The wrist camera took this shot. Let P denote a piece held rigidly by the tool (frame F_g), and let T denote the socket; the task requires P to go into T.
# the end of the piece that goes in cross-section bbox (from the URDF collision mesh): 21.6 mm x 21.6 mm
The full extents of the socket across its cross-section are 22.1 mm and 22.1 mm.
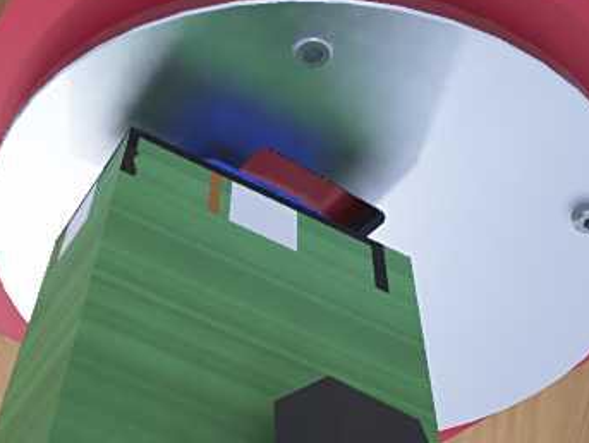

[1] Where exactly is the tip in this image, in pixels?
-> (231, 209)
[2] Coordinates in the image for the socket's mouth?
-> (280, 224)
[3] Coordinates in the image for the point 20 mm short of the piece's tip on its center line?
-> (220, 323)
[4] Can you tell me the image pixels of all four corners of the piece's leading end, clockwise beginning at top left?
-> (211, 157), (302, 200), (249, 257), (163, 218)
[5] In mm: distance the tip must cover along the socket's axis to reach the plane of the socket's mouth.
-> 2.1 mm
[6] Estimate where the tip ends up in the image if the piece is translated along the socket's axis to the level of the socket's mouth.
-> (231, 199)
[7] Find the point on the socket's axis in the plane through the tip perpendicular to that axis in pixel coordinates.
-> (280, 234)
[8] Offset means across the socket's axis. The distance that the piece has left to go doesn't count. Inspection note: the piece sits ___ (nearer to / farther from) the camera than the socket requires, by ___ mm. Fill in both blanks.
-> Nearer to, 4.8 mm
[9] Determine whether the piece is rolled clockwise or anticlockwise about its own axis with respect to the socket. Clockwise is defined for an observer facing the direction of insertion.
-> anticlockwise
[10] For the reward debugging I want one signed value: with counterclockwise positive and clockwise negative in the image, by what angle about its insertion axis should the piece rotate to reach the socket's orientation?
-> -4°
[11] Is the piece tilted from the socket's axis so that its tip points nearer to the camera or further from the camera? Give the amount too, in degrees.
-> 0°
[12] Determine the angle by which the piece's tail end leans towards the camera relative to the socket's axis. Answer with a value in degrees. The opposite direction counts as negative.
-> 0
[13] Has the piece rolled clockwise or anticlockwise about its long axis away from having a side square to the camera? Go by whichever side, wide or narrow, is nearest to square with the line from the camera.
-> clockwise
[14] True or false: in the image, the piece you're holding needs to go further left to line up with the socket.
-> False
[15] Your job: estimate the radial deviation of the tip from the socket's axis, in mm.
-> 9.0
